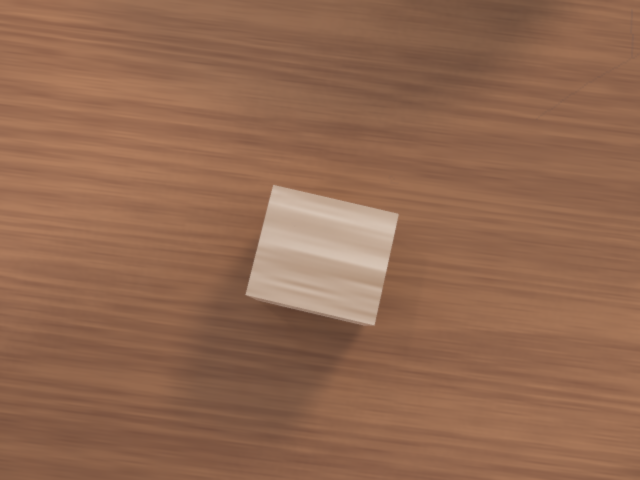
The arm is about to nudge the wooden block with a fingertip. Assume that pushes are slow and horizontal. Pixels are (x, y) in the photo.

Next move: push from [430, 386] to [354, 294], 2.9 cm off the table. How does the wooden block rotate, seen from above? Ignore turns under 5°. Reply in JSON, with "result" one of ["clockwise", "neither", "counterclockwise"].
{"result": "neither"}
